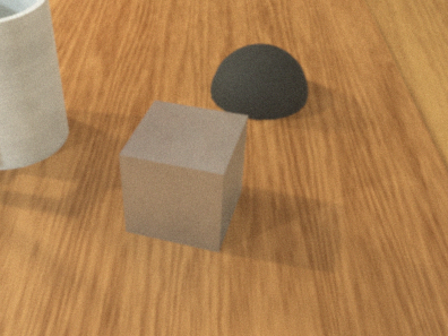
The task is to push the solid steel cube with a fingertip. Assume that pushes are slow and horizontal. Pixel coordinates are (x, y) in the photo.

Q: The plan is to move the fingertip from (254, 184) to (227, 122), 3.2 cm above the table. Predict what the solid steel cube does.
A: It slides, and turns counterclockwise by about 20° (seen from above).
